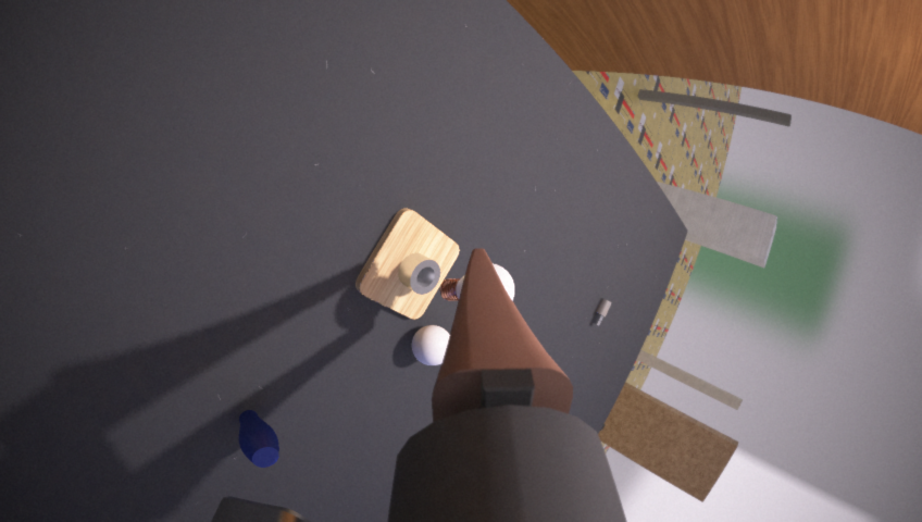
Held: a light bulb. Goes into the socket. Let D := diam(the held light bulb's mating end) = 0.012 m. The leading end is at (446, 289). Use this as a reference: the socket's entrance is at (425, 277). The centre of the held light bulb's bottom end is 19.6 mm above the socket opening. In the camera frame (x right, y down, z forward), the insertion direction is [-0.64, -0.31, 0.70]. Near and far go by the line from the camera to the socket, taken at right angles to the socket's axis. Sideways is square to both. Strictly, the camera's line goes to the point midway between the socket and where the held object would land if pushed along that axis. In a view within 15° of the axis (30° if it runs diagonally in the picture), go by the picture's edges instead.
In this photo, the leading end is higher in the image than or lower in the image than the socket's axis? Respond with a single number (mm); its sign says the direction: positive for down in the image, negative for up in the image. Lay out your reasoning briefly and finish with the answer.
Leading end at (446, 289), socket at (425, 277)
Gap along the axis ≈ 19.6 mm
Pushed straight in, it lands at (426, 277)
Its miss has a component of 0.1 px up in the image
Scale that way ≈ 1.72 px/mm
Offset = 0.1 / 1.72 = 0.1 mm
Answer: -0.1

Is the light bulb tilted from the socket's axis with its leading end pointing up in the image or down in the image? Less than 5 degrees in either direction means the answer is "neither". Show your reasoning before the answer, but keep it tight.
Leading end at (446, 289)
30 mm back along its center line: (491, 290)
If it were straight, that would be at (484, 311)
The difference has a component of 21.8 px up in the image
At about 2.02 px/mm, that's 21.8 / 2.02 = 10.8 mm
Its tail end leans asin(10.8 / 30) = 21° that way, so its leading end points down in the image
Answer: Down

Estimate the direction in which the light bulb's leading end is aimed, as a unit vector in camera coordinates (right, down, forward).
[-0.76, 0.04, 0.65]

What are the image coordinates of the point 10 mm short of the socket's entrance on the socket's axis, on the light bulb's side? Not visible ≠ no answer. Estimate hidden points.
(436, 283)
